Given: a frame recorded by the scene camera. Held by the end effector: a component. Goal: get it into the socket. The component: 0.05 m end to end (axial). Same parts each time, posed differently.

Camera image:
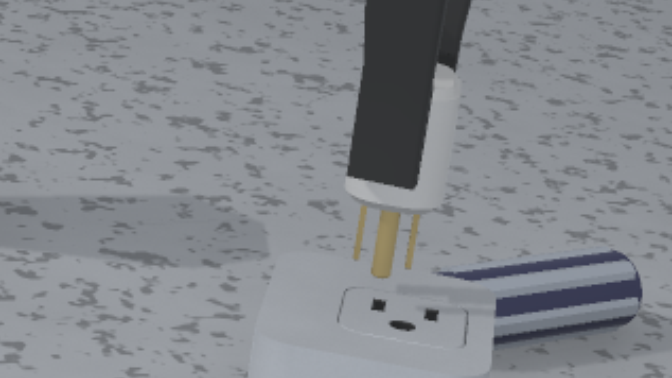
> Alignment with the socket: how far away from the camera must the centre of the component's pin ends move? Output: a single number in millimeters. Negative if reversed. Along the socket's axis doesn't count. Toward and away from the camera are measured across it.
-9.6
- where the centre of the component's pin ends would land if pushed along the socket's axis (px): (376, 298)

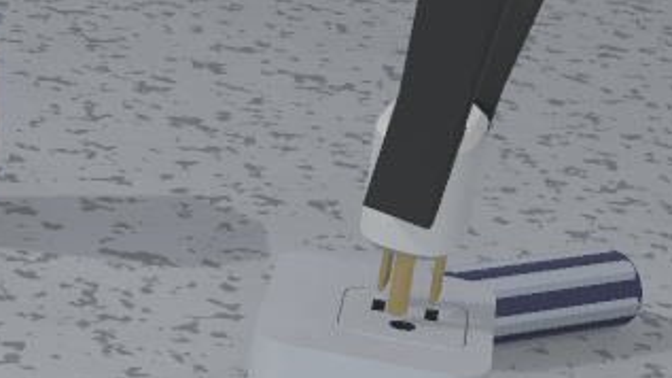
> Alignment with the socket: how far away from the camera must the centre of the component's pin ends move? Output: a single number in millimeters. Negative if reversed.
-2.8
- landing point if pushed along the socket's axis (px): (401, 312)

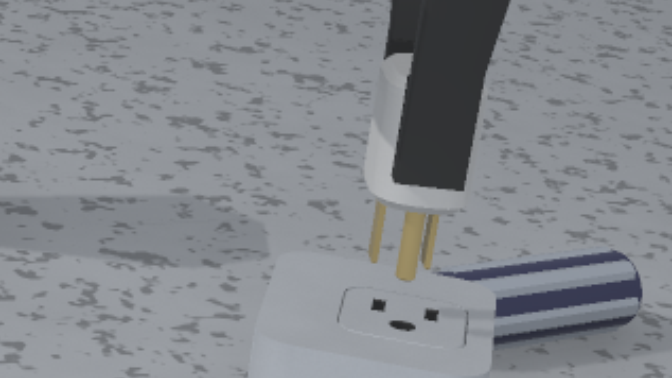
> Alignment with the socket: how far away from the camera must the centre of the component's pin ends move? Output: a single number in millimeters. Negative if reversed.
3.0
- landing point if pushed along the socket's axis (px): (393, 319)

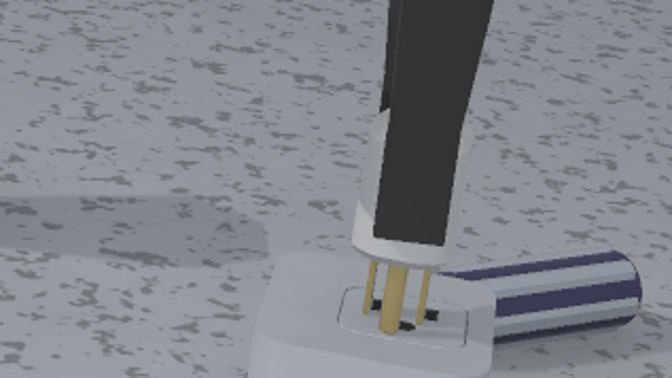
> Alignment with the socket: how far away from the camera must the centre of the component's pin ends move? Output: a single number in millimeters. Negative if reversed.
6.0
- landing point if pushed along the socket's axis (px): (390, 323)

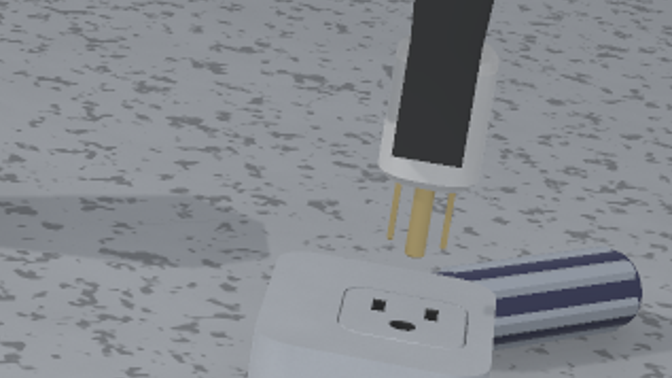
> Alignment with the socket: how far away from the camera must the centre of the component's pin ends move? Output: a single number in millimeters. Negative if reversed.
0.0
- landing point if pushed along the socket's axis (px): (403, 317)

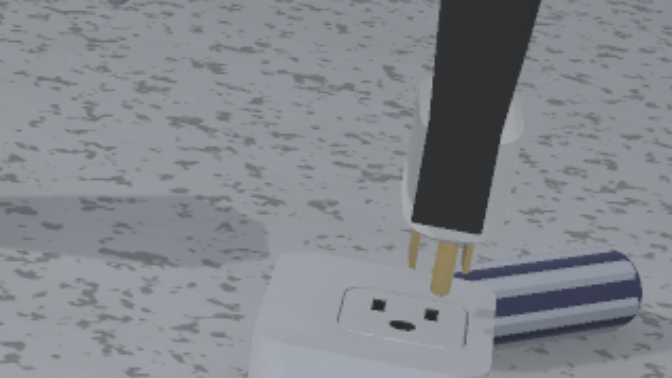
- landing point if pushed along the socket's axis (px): (431, 320)
